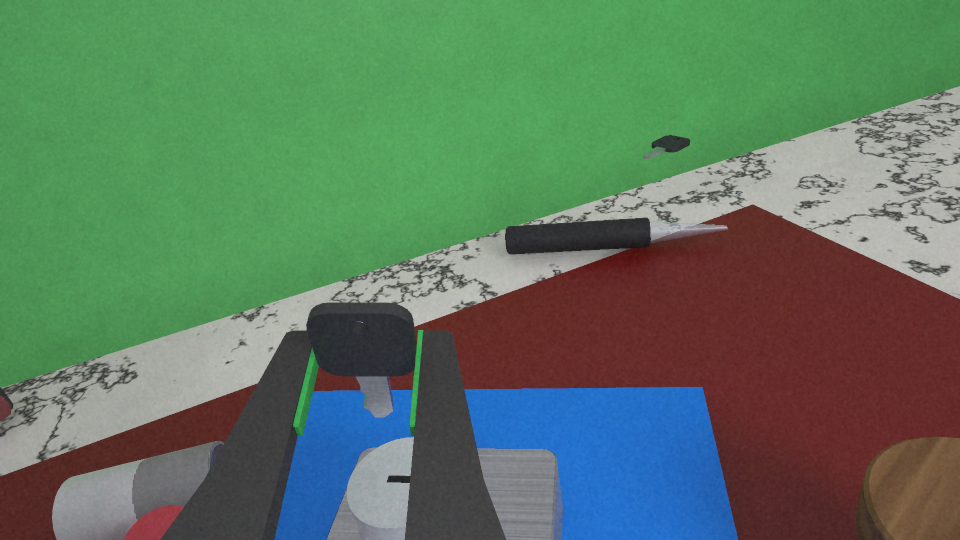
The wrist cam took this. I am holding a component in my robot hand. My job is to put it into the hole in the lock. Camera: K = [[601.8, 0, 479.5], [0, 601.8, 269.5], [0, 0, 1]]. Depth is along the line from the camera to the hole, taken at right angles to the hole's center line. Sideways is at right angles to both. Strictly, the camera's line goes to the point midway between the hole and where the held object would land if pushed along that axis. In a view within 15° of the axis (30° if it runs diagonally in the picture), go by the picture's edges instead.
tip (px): (380, 414)
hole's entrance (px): (401, 479)
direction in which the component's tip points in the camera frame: [0.00, 0.70, 0.71]
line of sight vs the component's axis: 33 degrees
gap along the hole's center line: 23.5 mm
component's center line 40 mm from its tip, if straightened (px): (336, 280)
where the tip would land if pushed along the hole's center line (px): (400, 477)
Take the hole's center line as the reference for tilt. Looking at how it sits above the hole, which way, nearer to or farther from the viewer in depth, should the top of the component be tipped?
Away from the viewer
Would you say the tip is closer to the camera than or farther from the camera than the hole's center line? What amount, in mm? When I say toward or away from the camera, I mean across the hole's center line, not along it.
farther, 0.8 mm
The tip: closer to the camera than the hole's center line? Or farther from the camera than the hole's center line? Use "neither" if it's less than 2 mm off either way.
neither
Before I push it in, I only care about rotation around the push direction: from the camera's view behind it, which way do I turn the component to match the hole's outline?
Clockwise
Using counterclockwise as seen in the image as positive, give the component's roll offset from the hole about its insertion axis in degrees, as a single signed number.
7
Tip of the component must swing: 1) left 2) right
2
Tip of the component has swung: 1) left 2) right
1
